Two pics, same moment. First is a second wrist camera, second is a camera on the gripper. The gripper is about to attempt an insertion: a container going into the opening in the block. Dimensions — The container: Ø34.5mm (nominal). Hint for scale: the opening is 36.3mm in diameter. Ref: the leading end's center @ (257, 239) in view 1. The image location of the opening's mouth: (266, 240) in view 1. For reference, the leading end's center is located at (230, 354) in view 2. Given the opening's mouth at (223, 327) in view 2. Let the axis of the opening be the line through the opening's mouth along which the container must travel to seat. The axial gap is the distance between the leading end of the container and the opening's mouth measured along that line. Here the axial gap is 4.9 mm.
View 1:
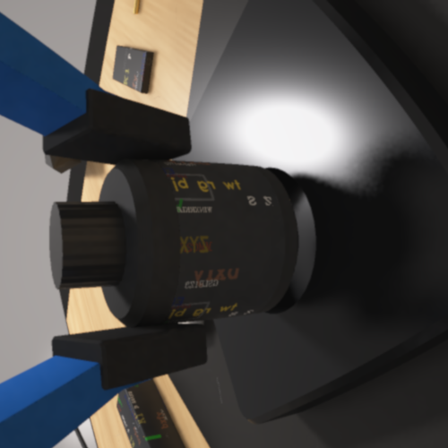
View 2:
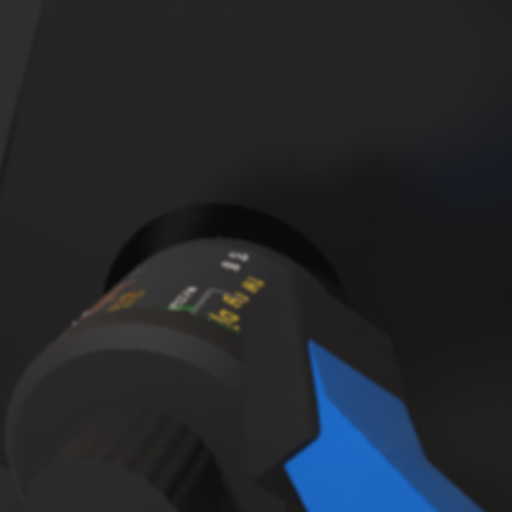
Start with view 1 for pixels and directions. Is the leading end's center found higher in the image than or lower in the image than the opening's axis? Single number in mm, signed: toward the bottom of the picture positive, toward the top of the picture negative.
-0.4
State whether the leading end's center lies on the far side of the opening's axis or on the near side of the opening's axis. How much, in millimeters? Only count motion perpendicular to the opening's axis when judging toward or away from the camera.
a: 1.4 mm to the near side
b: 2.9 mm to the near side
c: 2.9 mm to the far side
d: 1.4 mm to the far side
b
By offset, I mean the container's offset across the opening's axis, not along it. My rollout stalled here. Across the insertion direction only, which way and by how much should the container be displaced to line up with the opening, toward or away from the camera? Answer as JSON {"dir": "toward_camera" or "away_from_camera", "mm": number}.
{"dir": "away_from_camera", "mm": 2.9}
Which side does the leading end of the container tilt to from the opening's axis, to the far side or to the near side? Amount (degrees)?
0°
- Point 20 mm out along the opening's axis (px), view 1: (194, 243)
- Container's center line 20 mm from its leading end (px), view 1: (180, 241)
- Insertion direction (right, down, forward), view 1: [0.93, -0.04, 0.36]
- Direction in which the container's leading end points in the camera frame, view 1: [0.93, -0.04, 0.36]
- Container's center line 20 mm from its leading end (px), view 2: (186, 418)
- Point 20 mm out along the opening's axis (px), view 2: (180, 385)
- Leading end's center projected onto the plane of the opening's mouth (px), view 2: (239, 341)
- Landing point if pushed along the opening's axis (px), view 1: (273, 238)
